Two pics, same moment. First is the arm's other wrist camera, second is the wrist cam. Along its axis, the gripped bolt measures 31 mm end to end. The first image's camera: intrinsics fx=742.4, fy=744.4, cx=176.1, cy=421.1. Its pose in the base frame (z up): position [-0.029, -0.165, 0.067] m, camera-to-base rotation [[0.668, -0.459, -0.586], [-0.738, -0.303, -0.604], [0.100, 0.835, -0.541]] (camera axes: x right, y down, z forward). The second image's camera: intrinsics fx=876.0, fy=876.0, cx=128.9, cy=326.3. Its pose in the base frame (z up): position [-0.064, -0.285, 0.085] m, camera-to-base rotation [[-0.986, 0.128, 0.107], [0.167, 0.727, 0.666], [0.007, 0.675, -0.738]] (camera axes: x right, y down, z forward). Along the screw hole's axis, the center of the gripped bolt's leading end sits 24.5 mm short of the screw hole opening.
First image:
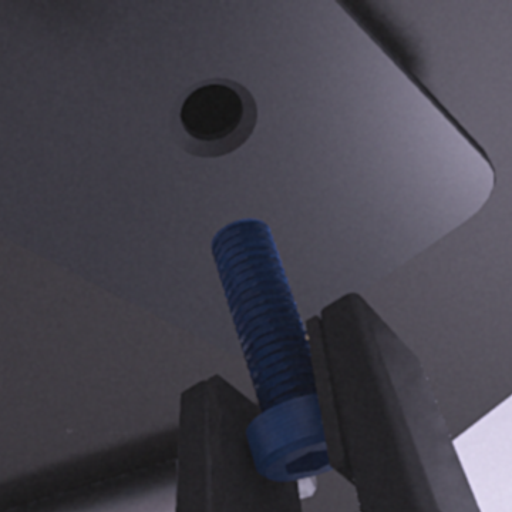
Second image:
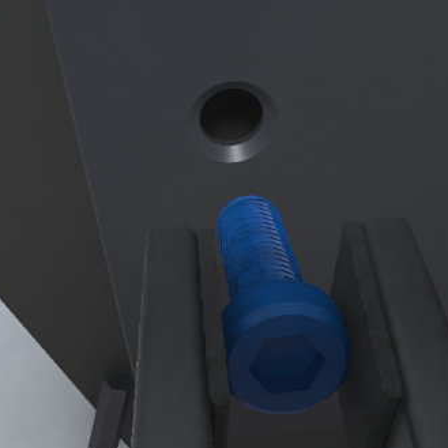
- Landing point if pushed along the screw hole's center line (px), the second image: (229, 123)
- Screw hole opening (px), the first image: (212, 119)
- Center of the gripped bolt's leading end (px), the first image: (239, 238)
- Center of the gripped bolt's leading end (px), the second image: (248, 223)
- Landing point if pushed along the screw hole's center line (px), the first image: (215, 118)
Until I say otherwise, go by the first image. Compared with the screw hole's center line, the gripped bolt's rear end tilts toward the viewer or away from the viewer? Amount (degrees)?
Away, 10°
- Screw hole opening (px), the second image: (232, 123)
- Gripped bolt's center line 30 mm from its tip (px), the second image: (285, 359)
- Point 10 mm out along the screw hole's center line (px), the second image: (239, 160)
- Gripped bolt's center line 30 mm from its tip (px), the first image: (310, 453)
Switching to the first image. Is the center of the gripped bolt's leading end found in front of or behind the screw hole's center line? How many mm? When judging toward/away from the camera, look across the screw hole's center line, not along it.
In front, 0.1 mm
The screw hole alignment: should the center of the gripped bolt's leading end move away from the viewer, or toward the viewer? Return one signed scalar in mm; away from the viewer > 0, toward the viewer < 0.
0.1
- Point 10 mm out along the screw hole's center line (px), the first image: (222, 164)
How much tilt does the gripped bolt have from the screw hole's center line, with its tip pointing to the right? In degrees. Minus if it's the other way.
-5
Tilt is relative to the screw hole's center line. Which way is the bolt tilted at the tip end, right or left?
Left
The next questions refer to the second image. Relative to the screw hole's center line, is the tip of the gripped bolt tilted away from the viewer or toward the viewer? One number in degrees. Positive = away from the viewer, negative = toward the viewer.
11
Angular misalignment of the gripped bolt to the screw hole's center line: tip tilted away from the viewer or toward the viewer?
Away
